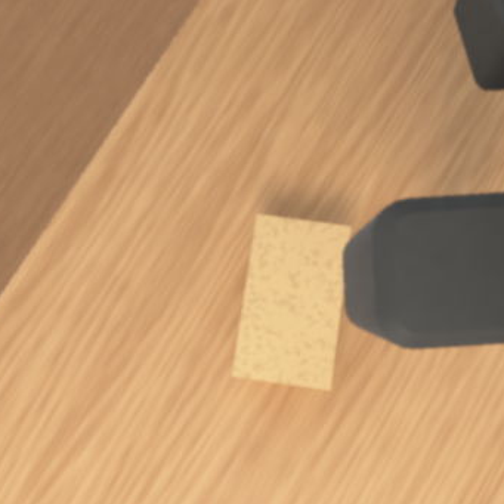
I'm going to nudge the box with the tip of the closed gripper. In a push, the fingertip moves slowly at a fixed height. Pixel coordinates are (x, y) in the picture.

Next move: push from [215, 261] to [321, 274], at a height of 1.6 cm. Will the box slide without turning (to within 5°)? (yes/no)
no
